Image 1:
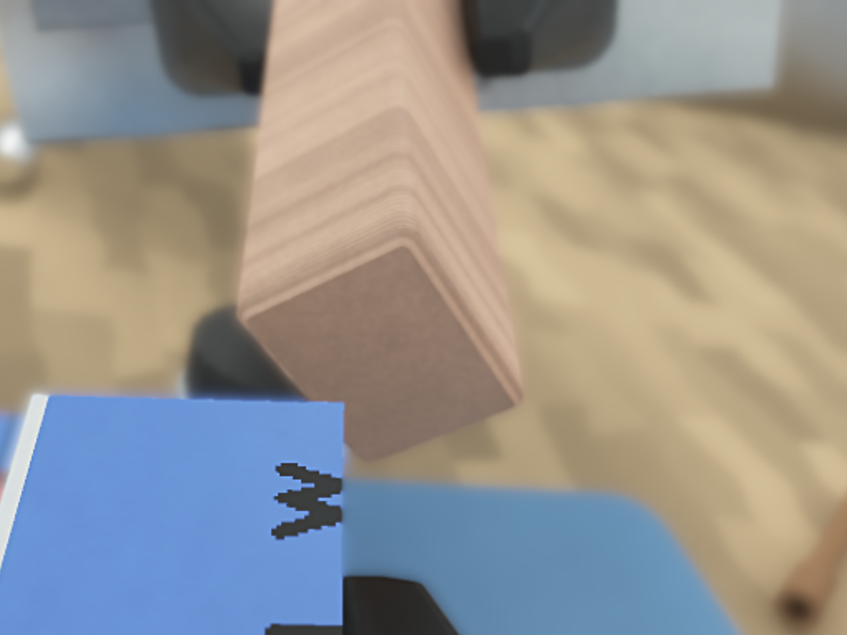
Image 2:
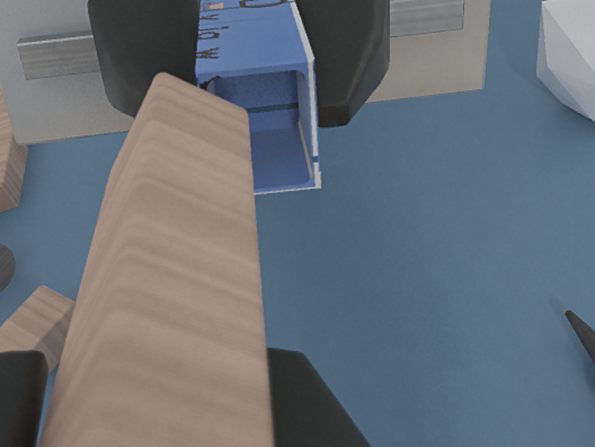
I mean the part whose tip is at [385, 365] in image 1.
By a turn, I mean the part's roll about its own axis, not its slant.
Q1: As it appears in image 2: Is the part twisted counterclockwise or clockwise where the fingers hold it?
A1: clockwise
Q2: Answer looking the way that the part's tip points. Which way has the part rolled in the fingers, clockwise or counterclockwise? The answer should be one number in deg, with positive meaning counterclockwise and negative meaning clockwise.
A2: -26
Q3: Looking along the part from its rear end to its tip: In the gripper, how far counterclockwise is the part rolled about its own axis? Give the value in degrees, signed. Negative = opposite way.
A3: -26
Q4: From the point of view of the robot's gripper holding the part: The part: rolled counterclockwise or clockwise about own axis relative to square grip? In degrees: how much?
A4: clockwise, 26°
